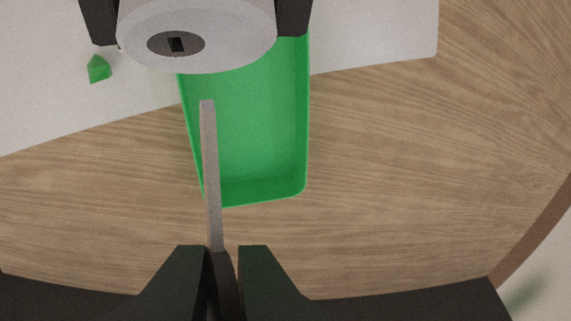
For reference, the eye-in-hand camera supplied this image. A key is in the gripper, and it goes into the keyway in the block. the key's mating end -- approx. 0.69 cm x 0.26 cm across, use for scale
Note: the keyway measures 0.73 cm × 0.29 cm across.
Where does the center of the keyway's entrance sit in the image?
(175, 44)
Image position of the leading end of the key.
(206, 100)
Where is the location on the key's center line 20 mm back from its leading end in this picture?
(211, 195)
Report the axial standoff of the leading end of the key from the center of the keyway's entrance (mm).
12.6
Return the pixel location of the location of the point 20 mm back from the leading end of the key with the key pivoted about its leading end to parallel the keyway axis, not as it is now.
(208, 195)
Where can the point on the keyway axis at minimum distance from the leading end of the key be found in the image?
(175, 98)
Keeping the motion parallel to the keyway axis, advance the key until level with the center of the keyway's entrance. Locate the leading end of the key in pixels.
(205, 47)
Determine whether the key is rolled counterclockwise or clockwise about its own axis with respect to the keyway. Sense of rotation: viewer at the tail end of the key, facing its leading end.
Clockwise
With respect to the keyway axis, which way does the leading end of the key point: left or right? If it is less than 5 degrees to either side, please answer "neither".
neither
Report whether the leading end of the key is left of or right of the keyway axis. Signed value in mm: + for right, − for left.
+6.5
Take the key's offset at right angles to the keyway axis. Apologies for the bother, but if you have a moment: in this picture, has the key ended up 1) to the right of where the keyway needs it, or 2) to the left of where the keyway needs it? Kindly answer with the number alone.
1
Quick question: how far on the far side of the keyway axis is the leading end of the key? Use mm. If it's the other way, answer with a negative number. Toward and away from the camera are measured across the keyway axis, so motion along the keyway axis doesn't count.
+1.7
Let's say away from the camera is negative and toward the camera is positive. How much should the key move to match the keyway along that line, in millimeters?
+1.7 mm
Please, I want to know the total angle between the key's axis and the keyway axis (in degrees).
2
